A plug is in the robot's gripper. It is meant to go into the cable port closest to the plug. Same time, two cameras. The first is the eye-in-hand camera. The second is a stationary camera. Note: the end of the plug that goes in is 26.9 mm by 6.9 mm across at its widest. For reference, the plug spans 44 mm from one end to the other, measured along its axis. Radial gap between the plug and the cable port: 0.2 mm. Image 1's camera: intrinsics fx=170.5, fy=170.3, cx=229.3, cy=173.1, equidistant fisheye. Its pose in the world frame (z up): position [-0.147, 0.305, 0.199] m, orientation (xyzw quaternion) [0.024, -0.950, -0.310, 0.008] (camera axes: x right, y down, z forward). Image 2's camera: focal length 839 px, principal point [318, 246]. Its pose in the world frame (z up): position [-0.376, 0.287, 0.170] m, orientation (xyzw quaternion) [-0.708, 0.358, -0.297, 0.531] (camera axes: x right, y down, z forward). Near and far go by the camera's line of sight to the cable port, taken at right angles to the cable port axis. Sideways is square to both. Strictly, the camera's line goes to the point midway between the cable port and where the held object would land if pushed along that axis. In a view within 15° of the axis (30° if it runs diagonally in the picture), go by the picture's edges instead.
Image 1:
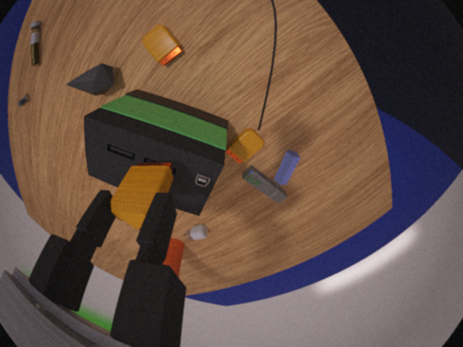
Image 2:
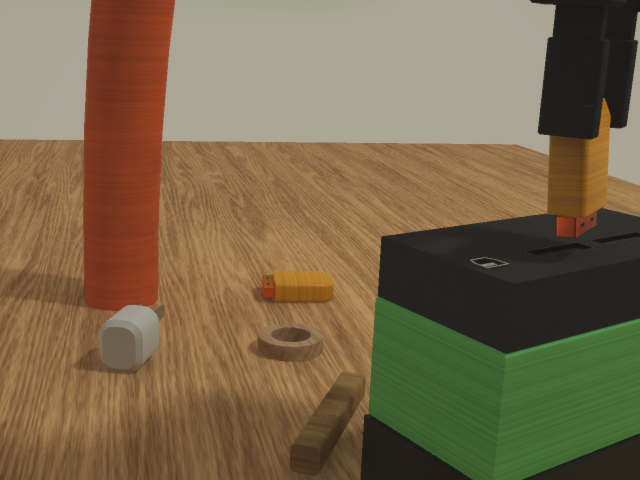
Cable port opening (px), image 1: [159, 166]
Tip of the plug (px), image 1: [154, 166]
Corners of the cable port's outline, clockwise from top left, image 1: [144, 156], [177, 168], [175, 175], [143, 164]
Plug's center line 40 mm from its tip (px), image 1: [132, 211]
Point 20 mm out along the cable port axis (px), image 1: [150, 183]
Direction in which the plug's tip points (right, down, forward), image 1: [0.02, -0.66, 0.75]
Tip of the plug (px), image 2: [576, 230]
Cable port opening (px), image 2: [559, 249]
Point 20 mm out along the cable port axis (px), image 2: [566, 192]
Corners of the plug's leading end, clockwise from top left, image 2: [554, 236], [577, 223], [596, 225], [576, 238]
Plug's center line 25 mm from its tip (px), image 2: [579, 156]
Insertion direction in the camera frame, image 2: [-0.04, 0.97, 0.26]
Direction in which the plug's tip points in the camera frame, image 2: [0.02, 0.98, 0.20]
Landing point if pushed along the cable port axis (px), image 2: [573, 252]
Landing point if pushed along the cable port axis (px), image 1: [158, 160]
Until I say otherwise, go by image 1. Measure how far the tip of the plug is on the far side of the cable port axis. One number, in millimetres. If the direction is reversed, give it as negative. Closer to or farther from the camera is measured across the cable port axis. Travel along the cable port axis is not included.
-4.2
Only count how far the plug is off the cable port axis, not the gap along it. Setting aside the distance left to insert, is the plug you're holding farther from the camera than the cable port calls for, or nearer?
Nearer
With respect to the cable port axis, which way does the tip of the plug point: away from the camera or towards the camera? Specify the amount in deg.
Towards, 4°
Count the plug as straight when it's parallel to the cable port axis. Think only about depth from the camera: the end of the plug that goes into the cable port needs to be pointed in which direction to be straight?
Away from the camera
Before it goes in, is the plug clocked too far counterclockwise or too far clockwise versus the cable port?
counterclockwise
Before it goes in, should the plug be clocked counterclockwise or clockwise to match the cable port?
clockwise
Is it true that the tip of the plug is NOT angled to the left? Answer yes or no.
no
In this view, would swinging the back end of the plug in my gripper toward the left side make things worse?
No
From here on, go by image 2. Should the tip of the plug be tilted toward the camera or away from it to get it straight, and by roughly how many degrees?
Away from the camera, 2°
